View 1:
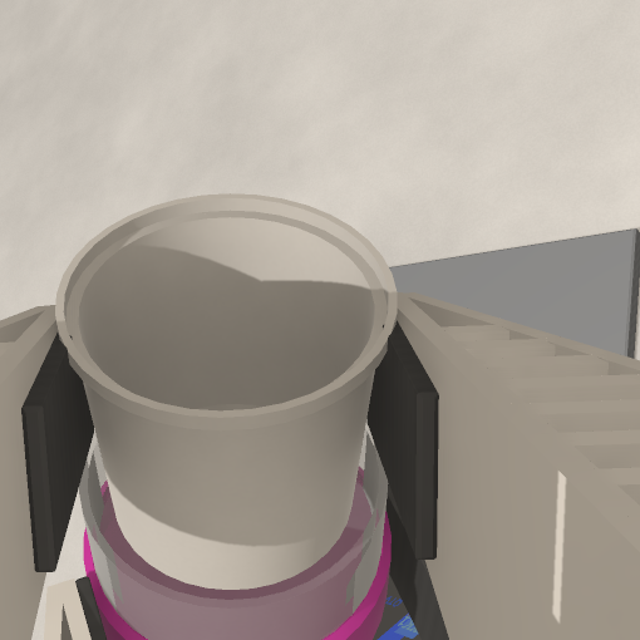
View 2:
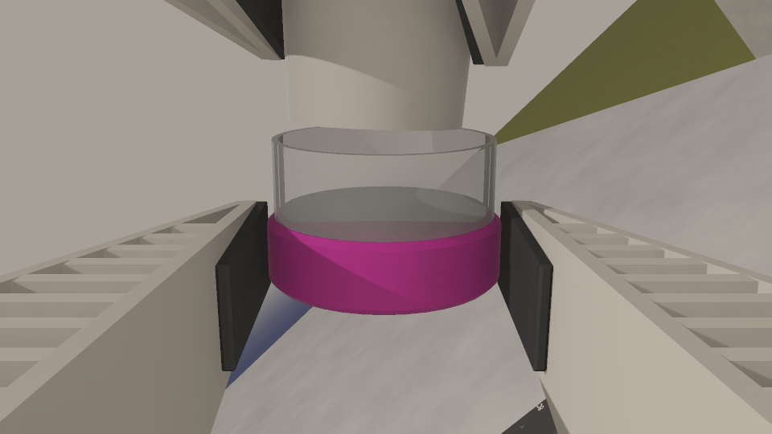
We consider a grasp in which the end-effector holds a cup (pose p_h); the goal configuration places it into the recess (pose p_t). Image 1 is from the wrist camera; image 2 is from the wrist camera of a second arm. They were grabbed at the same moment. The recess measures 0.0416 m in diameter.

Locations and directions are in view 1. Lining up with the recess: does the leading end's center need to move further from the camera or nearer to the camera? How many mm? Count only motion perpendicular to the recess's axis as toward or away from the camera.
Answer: Further, 5.6 mm
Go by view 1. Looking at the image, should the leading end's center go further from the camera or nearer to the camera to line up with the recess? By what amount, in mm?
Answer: Further, 5.6 mm
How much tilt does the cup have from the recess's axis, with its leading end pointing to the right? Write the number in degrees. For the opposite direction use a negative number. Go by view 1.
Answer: -1
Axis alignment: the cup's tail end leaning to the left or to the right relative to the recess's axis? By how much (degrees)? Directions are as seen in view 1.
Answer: Right, 1°
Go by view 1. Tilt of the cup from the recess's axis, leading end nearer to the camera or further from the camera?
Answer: Nearer
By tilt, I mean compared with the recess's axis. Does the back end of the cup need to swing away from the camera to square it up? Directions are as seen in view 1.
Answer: No
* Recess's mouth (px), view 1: (232, 470)
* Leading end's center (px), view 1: (232, 489)
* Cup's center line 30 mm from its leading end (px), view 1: (226, 328)
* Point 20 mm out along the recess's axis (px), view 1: (227, 378)
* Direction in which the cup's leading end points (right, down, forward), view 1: [0.04, 0.75, 0.66]
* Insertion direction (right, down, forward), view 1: [0.05, 0.70, 0.71]
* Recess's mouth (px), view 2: (384, 137)
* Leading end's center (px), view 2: (375, 124)
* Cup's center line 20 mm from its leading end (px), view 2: (378, 15)
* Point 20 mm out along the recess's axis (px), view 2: (384, 32)
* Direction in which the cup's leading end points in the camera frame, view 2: [-0.04, 0.98, 0.18]
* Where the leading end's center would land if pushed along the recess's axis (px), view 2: (375, 141)
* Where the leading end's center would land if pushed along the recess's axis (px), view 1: (233, 503)
